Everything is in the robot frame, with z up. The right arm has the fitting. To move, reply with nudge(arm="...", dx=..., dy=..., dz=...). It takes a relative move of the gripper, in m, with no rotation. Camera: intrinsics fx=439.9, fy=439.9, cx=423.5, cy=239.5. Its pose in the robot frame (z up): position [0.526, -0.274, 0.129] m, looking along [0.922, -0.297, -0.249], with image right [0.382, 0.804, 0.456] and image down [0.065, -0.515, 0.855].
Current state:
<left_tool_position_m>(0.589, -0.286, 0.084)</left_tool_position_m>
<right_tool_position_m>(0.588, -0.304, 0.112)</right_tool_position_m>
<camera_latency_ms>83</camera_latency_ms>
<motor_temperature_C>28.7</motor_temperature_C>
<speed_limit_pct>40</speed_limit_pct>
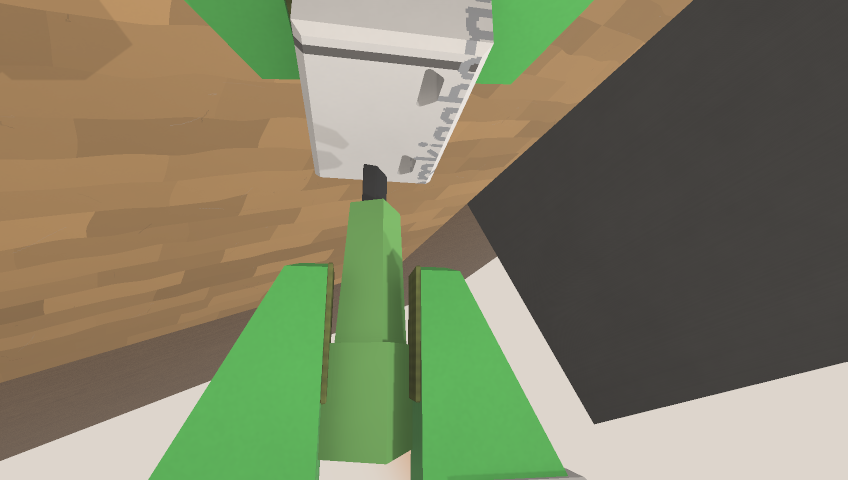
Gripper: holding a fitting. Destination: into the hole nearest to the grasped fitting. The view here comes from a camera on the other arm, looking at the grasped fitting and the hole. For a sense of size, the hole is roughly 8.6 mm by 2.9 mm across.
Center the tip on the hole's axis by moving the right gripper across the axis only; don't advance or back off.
nudge(arm="right", dx=0.007, dy=0.002, dz=0.002)
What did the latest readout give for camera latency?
83 ms
